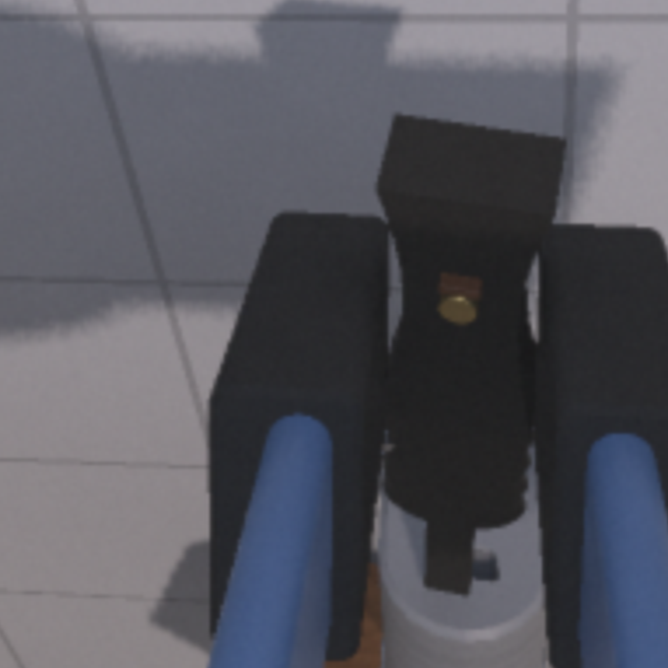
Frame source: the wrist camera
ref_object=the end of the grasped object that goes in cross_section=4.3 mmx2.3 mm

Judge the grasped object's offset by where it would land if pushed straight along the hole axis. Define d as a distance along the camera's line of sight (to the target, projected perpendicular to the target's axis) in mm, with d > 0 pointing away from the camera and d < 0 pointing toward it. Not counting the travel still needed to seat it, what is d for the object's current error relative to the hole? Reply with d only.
-2

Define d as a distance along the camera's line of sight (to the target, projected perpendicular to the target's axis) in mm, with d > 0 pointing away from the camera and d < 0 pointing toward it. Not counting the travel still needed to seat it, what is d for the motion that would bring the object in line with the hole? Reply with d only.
2

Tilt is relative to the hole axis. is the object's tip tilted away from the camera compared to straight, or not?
no

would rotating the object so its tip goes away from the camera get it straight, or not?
yes

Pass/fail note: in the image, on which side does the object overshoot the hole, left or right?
Left

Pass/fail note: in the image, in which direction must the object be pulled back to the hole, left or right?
Right

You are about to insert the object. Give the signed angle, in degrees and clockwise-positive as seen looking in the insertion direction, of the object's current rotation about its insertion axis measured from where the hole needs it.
+8°

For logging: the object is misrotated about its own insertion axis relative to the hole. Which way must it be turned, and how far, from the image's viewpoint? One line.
counterclockwise 8 degrees
